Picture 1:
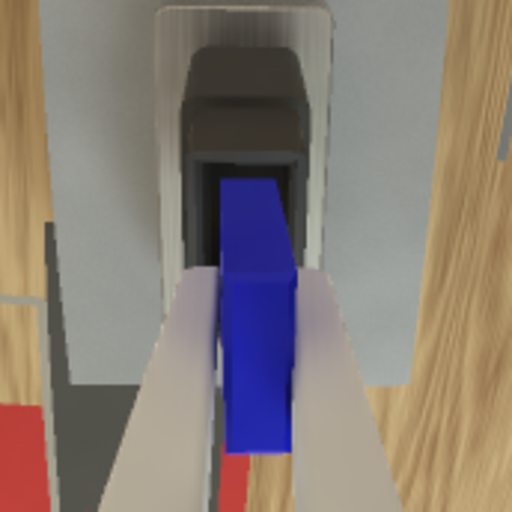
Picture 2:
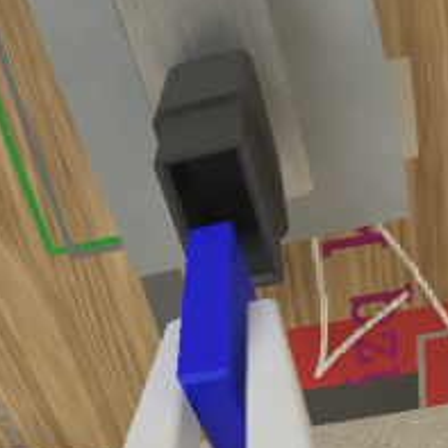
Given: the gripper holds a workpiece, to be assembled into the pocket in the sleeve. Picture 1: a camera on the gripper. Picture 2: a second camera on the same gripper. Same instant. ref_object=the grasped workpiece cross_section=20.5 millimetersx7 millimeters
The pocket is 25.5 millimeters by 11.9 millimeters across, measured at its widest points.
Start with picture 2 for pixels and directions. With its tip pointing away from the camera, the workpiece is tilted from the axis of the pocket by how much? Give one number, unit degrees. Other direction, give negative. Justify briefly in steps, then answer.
If it were straight, the workpiece would be seen about 33° from end-on
It's seen about 39° from end-on
Its tail end leans 39 - 33 = 6° farther from the camera, so its tip points closer to the camera
Answer: -6

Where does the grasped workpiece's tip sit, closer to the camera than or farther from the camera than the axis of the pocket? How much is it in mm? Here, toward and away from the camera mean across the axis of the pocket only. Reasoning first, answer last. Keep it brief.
Picture 2: tip at (227, 271), pocket at (222, 224)
Picture 1: tip at (246, 252), pocket at (245, 249)
Let g be the gap along the axis, d the offset away from picture 2's camera, and s the offset to the right in picture 2
s ≈ 1.0 mm
In picture 2 it looks 7.9 mm out along the axis: 0.49 g + 0.87 d - 0.01 s = 7.9
In picture 1 it looks 0.3 mm out along the axis: 0.45 g - 0.85 d - 0.27 s = 0.3
Solving: g = 8.9 mm, d = 4.1 mm
Answer: Farther, 4.1 mm

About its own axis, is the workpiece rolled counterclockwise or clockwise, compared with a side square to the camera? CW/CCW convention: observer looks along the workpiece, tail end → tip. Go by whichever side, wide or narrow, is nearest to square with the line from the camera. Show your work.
Across its tip, its midline runs from (211, 274) to (242, 268)
Square to the camera, that would run from (211, 271) to (243, 271)
So it's rolled about 16° counterclockwise
Answer: Counterclockwise

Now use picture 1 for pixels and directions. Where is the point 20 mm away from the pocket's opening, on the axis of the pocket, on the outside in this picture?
(245, 323)

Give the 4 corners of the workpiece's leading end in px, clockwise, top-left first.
(226, 183), (268, 183), (266, 317), (226, 318)

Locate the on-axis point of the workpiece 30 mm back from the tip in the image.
(258, 359)

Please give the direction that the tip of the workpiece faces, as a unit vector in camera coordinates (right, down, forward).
[-0.06, -0.37, 0.93]

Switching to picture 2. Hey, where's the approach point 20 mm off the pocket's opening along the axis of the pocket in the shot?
(220, 289)

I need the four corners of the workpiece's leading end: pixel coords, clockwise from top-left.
(195, 230), (227, 223), (256, 308), (226, 314)

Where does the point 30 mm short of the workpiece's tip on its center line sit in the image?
(225, 411)

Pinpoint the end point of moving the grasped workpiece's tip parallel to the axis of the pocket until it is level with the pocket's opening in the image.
(227, 243)

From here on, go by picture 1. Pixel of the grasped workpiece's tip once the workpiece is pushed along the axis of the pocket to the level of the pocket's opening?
(246, 223)

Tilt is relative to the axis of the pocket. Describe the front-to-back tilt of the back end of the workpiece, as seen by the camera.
Leaning toward the camera

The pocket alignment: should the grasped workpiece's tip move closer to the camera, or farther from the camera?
Farther
